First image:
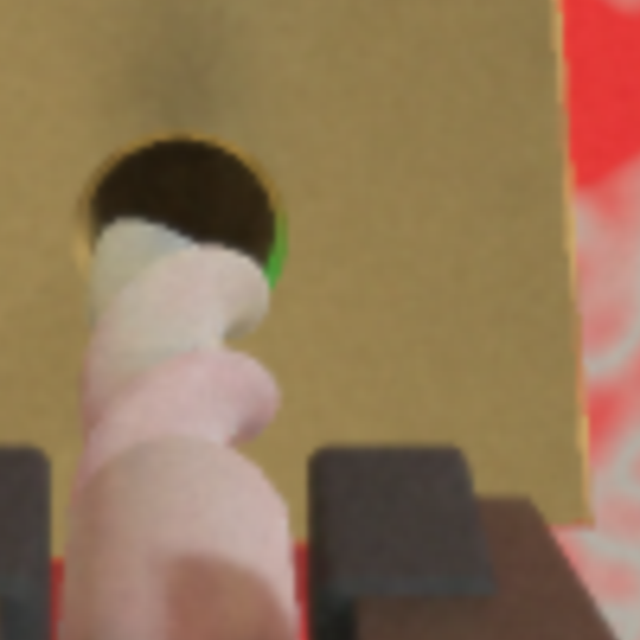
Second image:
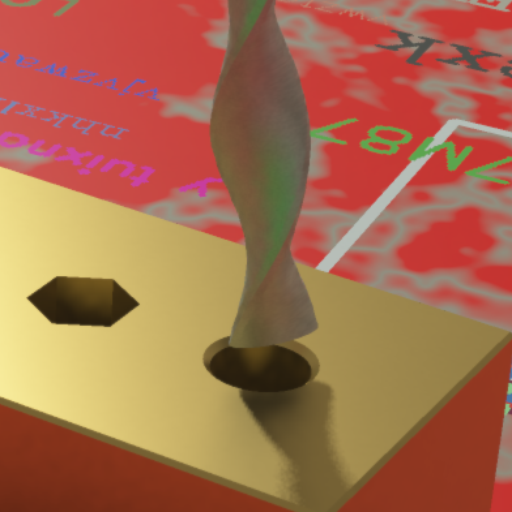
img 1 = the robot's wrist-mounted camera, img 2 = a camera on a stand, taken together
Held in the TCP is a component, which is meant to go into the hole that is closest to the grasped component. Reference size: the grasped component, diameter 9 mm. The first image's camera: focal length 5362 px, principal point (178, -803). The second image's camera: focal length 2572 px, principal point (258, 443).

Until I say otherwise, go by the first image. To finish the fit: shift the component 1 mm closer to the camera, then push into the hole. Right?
No. Tilt the component's tail end 10° farther from the camera, pivoting on its leading end. Then make that move, and push it straight in.
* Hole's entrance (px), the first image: (180, 233)
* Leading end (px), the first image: (178, 280)
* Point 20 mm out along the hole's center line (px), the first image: (179, 386)
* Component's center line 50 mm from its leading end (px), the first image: (178, 529)
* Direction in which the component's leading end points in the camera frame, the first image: [0.00, 0.00, 1.00]
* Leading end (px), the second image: (273, 335)
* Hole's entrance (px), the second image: (261, 362)
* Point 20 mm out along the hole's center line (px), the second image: (277, 169)
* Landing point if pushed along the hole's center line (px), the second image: (271, 366)
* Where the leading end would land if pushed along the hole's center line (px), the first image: (178, 255)
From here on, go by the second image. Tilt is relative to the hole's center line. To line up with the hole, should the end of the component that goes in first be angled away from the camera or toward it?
away
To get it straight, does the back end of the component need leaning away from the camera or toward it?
Toward the camera
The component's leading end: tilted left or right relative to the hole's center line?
Right
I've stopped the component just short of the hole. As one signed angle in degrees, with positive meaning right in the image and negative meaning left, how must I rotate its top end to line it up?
8°
